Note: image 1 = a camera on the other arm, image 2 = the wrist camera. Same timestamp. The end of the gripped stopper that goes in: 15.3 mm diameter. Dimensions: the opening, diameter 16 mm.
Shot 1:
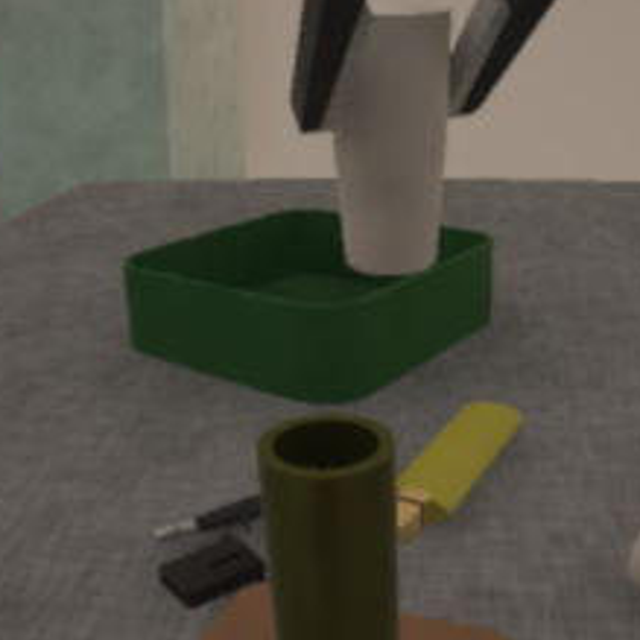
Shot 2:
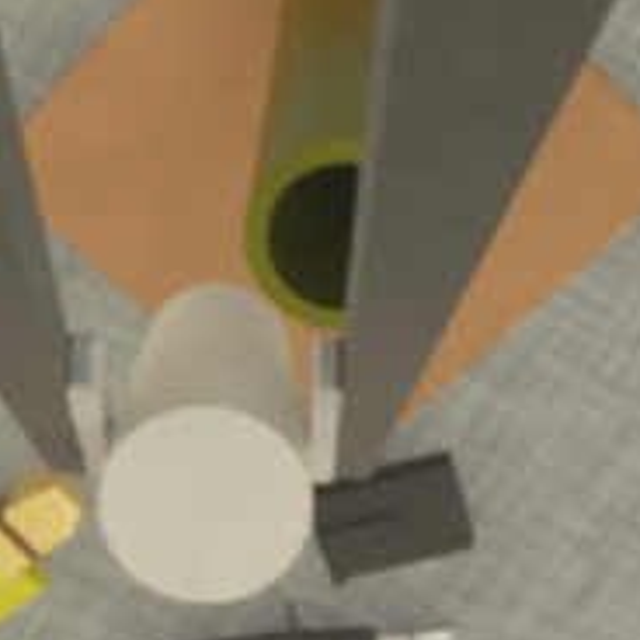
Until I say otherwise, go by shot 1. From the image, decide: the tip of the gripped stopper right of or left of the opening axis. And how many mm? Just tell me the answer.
10 mm right
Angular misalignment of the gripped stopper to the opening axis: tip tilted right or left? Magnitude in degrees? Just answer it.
0 deg
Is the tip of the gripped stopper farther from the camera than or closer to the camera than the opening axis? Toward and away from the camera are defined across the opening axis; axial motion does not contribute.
farther
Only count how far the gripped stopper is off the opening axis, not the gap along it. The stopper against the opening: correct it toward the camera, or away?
toward the camera
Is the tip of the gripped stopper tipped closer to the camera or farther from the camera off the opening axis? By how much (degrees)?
7 deg farther
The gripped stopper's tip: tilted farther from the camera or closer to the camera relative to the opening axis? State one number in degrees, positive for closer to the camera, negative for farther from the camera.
-7
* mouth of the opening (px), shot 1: (326, 443)
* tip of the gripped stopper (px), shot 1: (391, 257)
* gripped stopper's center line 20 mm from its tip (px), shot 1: (389, 118)
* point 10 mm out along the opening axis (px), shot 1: (322, 381)
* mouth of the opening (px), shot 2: (344, 238)
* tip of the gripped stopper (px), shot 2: (218, 349)
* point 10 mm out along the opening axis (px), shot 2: (341, 279)
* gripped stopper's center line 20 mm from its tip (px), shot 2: (211, 433)
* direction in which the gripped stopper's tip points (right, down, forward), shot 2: [0.02, -0.50, 0.86]
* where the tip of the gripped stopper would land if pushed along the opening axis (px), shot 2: (238, 233)
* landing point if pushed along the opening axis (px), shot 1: (393, 430)
